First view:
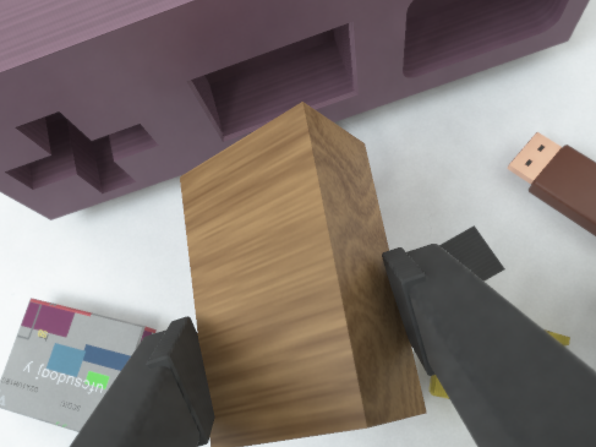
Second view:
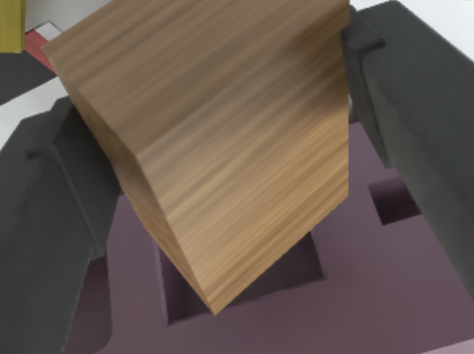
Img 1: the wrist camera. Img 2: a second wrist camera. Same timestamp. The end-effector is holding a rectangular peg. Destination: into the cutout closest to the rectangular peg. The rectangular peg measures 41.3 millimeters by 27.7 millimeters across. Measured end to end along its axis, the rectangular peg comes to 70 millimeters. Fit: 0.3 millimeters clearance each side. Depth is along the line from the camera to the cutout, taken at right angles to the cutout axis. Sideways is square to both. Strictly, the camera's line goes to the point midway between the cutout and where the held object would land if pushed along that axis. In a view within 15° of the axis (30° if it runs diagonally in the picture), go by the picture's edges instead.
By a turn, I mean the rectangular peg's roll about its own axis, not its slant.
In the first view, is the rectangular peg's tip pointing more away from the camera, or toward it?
away

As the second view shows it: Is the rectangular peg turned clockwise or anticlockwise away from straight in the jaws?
anticlockwise
